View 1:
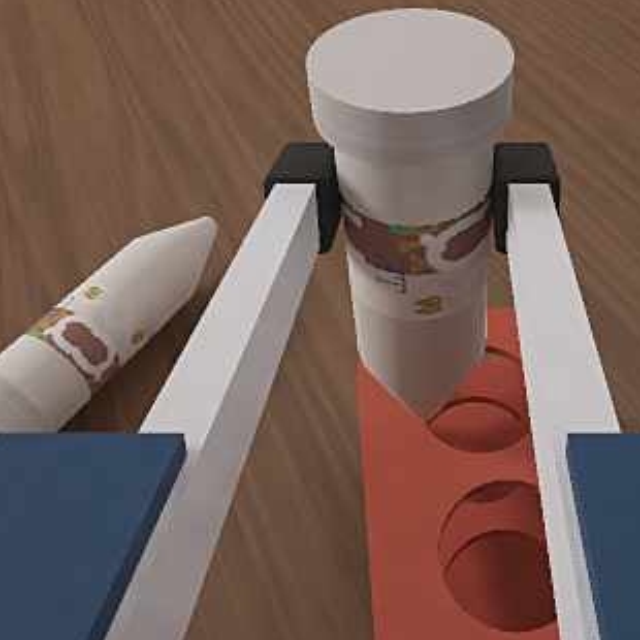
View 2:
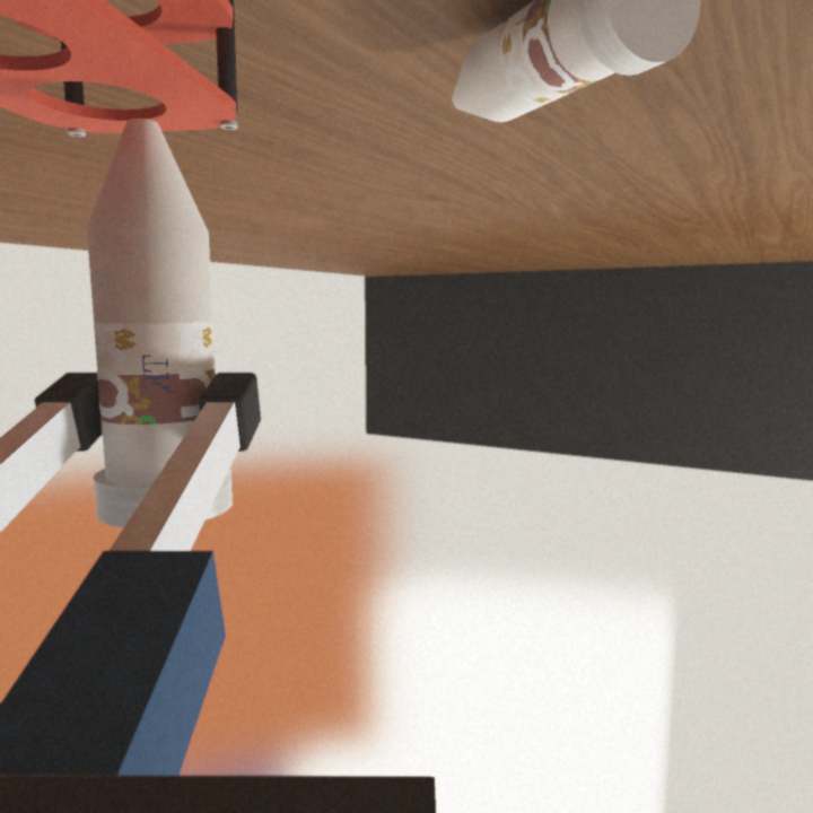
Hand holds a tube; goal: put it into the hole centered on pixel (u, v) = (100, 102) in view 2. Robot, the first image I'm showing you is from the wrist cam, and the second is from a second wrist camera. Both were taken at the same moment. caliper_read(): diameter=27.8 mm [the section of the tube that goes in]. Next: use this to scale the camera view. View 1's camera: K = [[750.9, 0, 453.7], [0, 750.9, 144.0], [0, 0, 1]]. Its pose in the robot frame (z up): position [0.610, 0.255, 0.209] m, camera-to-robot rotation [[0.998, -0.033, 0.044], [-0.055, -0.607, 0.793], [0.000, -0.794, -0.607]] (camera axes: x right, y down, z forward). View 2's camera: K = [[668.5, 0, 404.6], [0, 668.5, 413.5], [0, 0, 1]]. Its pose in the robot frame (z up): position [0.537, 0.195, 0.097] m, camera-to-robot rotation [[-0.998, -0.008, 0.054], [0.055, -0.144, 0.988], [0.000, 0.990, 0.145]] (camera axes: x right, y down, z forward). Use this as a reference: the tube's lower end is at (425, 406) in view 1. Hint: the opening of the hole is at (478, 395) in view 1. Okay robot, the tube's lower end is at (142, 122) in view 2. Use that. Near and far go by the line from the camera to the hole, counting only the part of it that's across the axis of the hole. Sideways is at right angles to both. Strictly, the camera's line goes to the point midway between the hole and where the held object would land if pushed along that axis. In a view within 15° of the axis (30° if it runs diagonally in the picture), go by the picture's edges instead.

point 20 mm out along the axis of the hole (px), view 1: (480, 344)
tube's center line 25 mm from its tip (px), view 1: (422, 337)
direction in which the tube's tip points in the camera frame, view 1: [0.00, 0.80, 0.59]
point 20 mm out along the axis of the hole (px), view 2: (105, 186)
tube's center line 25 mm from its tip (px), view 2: (149, 231)
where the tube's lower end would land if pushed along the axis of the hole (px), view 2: (140, 92)
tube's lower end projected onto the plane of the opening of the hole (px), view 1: (426, 423)
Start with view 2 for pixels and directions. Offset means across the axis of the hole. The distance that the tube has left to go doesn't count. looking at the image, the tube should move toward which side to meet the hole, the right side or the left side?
the left side
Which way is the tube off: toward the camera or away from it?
Toward the camera, 12 mm.
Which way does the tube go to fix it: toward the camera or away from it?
Away from the camera, 12 mm.
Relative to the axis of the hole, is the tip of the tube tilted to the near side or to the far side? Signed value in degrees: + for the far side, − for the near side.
-1
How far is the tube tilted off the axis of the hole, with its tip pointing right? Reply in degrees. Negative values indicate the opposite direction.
-1
